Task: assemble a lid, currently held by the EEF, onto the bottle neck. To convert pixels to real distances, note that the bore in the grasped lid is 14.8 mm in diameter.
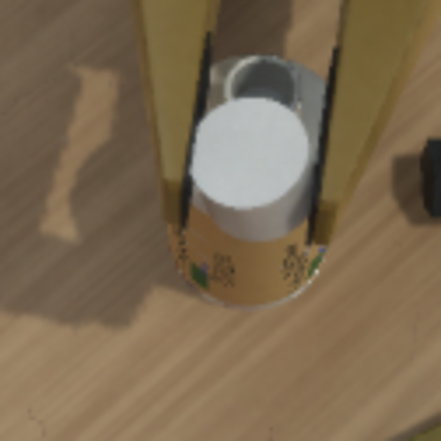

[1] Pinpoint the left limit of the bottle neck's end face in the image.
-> (223, 85)

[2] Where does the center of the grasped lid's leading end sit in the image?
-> (261, 188)

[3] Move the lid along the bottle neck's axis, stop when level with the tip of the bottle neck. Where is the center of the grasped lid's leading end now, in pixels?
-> (257, 216)

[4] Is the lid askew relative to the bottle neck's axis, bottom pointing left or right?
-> Right

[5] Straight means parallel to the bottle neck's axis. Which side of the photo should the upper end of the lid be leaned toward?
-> The right.

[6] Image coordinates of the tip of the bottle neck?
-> (263, 89)

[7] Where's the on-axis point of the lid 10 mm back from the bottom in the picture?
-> (252, 164)

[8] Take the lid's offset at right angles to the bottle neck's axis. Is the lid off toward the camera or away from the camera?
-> toward the camera

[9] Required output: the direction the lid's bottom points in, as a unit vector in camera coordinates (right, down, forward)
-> [0.22, 0.33, 0.92]
